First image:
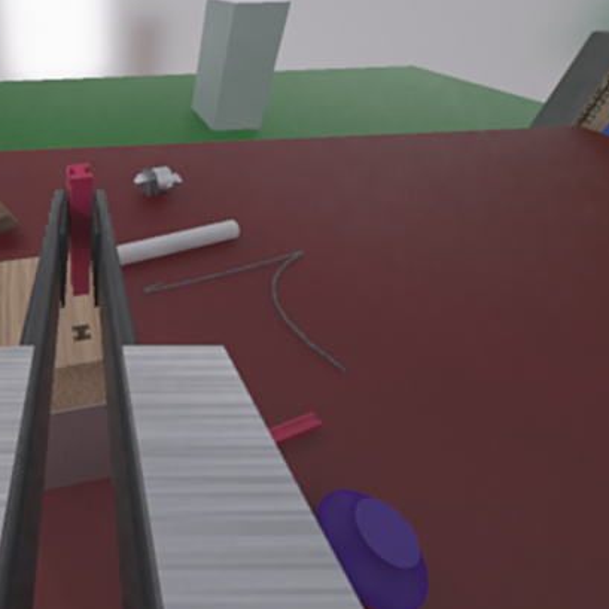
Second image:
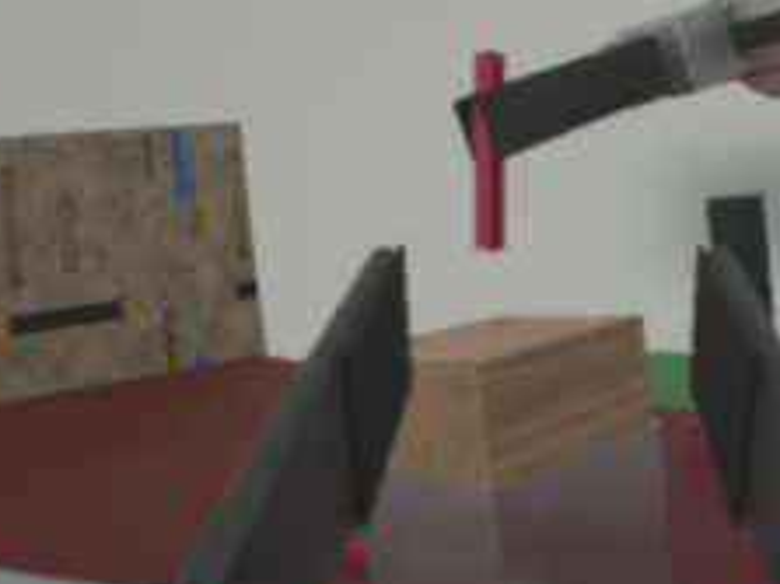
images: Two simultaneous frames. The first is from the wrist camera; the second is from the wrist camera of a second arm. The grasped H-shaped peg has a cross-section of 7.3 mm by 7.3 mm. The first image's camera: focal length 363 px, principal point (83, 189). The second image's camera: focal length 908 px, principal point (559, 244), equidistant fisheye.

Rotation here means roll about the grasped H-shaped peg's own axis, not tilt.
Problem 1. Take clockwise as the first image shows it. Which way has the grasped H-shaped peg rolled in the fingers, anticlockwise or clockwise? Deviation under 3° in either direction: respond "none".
anticlockwise
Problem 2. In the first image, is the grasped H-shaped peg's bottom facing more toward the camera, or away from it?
away
